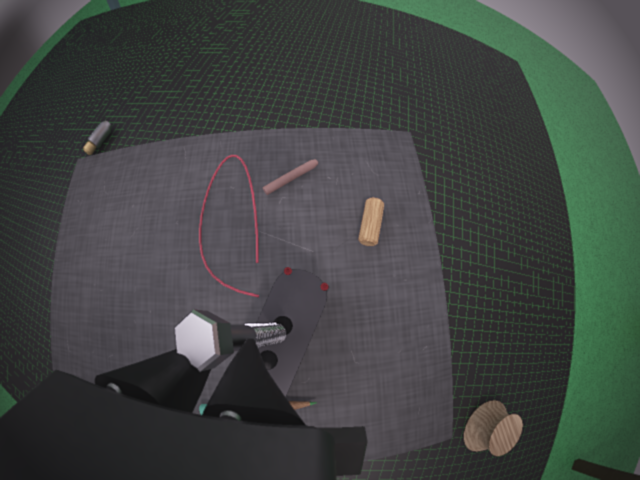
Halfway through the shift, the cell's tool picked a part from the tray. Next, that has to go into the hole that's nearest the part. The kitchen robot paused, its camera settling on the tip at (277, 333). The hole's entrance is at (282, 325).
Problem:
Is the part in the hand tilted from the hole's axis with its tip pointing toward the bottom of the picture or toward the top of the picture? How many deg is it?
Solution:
0°
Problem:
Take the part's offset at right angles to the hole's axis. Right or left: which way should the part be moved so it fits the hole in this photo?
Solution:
right
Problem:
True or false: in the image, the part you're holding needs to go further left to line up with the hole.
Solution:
False
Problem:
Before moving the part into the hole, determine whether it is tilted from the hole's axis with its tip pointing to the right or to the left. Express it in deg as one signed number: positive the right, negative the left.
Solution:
+17
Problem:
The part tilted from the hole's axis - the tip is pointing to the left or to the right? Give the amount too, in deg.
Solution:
right, 17°
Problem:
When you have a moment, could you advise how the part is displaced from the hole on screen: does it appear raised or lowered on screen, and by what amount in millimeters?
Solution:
Lowered, 4.2 mm
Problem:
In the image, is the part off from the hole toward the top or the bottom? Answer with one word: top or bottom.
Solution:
bottom
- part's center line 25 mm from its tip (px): (260, 335)
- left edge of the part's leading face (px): (268, 332)
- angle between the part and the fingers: 30°
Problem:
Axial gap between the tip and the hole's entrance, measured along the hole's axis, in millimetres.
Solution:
Can't tell exactly when looking along the axis: about 12 to 31 mm. A side view would help.
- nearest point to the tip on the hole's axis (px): (281, 326)
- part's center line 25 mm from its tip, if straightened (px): (273, 336)
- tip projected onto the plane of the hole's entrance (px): (279, 331)
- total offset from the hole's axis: 4.8 mm
